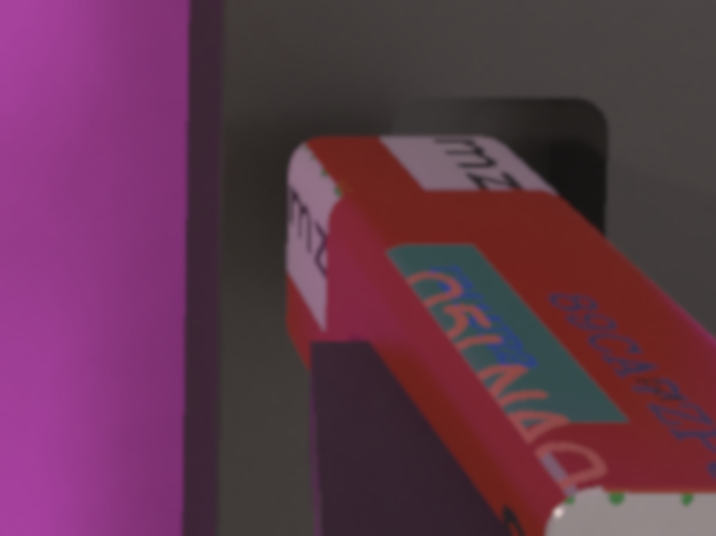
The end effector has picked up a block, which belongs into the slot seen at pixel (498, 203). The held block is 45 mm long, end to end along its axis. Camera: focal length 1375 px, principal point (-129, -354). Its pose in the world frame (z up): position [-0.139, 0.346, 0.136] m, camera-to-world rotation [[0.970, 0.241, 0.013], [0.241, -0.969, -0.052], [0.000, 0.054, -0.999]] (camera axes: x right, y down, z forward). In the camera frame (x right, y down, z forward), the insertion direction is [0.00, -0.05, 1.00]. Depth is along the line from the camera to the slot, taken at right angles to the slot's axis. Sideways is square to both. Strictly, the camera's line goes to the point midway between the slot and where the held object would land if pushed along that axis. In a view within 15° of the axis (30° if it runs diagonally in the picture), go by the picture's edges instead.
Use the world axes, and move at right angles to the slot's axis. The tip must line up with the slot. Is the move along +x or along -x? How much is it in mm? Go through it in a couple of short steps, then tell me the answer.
Move right ≈ 9.0 mm, along [0.56, 0.83, 0.00]
Move farther from the camera ≈ 8.0 mm, along [0.83, -0.56, 0.00]
x: 9.0 × 0.56 + 8.0 × 0.83 = 11.7 mm
Answer: +x, 11.7 mm
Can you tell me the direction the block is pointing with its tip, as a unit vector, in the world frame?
[0.00, 0.00, -1.00]
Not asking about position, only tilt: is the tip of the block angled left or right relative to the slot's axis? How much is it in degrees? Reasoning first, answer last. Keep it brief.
Tip at (399, 246)
30 mm back along its center line: (578, 476)
If it were straight, that would be at (579, 475)
The difference has a component of 1.5 px left
At about 15.63 px/mm, that's 1.5 / 15.63 = 0.1 mm
Its rear end leans asin(0.1 / 30) = 0° that way
Answer: 0 degrees
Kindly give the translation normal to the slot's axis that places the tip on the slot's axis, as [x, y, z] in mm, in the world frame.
[11.7, 2.9, 0.0]
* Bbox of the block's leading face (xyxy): [285, 136, 514, 354]
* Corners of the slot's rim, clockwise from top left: (392, 97), (609, 97), (603, 309), (387, 309)
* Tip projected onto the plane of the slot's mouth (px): (366, 203)
